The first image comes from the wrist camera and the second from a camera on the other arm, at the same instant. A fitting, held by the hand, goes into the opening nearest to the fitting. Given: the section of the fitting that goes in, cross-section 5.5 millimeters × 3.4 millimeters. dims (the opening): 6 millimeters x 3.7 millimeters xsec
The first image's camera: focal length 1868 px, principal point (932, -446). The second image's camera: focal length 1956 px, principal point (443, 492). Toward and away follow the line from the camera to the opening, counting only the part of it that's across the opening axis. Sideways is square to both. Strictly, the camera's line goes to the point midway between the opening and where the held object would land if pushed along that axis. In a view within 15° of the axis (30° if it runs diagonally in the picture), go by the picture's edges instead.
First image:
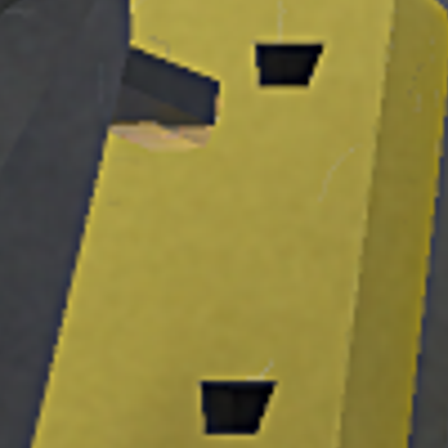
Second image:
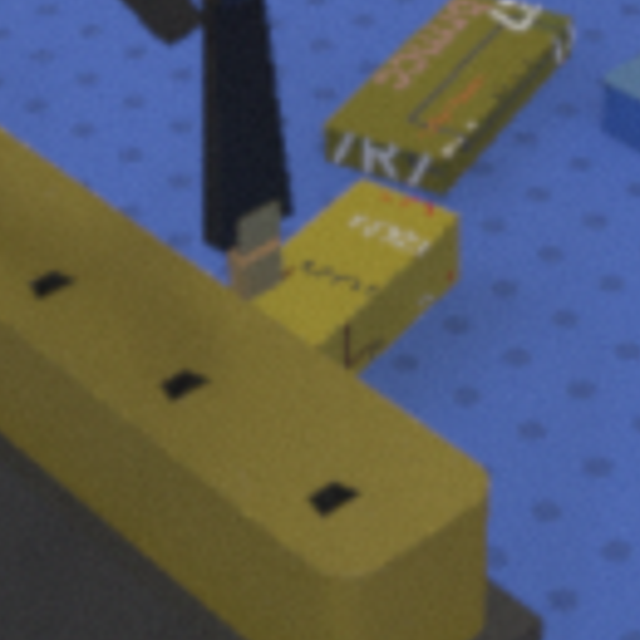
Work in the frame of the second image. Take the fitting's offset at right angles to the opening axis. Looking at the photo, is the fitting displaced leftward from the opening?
Yes

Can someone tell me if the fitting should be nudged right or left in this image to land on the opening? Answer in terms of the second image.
It should be nudged right.

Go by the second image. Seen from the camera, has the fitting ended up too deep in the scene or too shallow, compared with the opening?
Too deep

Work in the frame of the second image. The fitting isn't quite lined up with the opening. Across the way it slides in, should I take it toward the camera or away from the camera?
toward
